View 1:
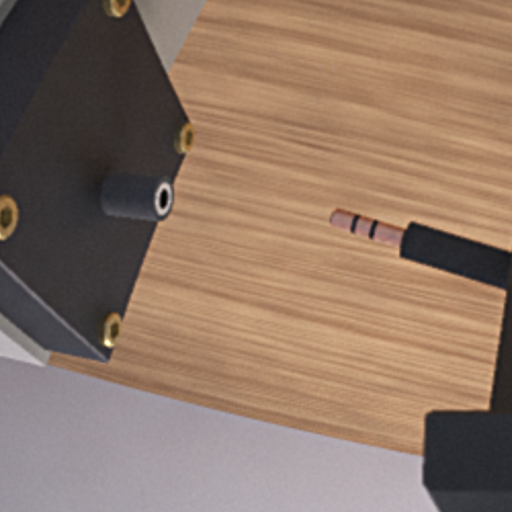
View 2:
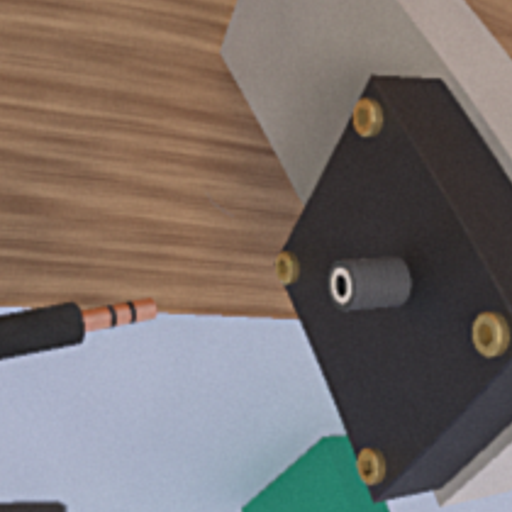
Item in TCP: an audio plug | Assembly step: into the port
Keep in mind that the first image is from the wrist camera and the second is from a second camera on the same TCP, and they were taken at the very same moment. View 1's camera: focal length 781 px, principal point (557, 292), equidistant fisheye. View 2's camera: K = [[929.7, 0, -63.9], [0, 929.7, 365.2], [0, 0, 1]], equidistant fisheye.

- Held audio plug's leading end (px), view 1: (332, 216)
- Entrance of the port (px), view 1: (163, 198)
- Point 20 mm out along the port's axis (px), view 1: (257, 210)
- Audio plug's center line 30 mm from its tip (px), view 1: (494, 266)
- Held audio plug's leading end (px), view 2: (153, 308)
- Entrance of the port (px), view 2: (341, 285)
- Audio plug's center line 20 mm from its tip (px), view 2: (39, 329)
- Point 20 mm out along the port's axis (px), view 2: (240, 293)
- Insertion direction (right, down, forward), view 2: [0.98, -0.10, 0.14]
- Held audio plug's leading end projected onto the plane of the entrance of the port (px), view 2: (338, 292)
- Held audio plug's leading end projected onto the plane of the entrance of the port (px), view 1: (160, 195)
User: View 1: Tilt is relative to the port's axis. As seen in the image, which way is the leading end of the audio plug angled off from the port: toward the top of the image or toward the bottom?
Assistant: top
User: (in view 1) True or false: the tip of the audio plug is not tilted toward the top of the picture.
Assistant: False
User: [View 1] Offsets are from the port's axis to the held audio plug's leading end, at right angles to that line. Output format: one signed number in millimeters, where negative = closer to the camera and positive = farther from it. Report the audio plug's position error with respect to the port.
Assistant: -1.5
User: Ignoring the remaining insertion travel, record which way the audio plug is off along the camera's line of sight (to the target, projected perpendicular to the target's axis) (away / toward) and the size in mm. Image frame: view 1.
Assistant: Toward, 1.5 mm
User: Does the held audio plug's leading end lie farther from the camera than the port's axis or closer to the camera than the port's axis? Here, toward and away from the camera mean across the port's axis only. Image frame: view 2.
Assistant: Farther
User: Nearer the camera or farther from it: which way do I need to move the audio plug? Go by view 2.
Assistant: Nearer the camera.
